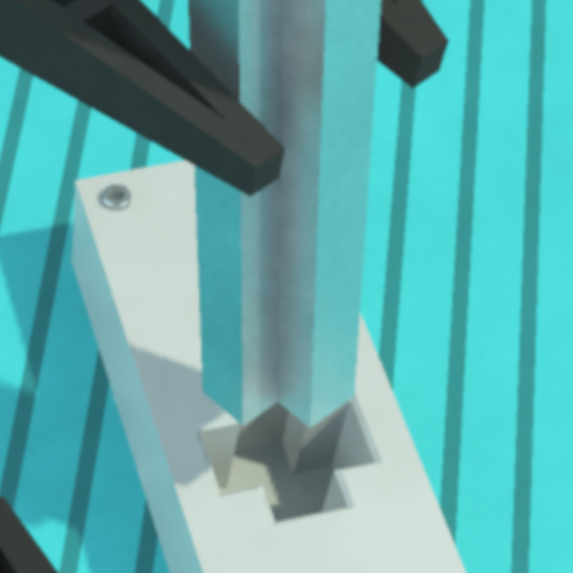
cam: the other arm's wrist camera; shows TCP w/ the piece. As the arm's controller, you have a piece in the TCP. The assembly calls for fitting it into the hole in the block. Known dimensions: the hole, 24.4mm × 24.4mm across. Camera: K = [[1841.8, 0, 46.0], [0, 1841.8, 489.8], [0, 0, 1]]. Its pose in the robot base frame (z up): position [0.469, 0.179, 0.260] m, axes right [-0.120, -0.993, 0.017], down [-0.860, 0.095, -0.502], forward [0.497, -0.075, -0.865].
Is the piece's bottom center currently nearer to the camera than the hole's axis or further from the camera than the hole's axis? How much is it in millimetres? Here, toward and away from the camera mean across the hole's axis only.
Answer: nearer, 2.5 mm
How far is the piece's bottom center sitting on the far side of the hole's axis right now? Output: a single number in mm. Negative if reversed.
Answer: -2.5
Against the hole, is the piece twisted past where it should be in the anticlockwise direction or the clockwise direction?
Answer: anticlockwise
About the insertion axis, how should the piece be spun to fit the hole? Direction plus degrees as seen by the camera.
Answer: CW 25°
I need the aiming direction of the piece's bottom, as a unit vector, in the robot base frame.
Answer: [-0.12, -0.09, -0.99]
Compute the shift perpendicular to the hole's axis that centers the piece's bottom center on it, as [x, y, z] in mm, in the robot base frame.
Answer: [0.9, -4.3, 0.0]
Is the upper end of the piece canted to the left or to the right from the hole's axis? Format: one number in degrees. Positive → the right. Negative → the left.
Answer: -8
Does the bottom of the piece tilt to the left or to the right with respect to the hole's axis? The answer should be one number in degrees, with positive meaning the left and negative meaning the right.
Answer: -8
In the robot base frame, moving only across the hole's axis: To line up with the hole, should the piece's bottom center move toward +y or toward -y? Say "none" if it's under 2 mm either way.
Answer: -y
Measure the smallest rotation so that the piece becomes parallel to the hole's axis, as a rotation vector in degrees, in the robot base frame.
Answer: [5, -7, 0]
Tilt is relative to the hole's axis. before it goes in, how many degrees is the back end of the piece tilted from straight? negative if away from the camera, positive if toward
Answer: -5°
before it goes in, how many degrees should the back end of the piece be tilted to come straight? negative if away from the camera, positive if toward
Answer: +5°
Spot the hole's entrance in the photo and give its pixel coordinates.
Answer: (287, 443)
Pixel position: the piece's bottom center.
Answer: (279, 368)
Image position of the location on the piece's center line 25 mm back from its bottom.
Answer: (281, 244)
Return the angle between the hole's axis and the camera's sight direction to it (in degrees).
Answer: 33 degrees
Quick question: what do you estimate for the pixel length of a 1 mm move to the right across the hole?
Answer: 6.6
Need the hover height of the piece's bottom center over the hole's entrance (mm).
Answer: 22.5 mm
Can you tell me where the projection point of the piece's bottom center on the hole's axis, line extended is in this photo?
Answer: (308, 360)
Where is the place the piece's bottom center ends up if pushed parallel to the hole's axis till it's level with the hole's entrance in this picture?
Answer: (260, 451)
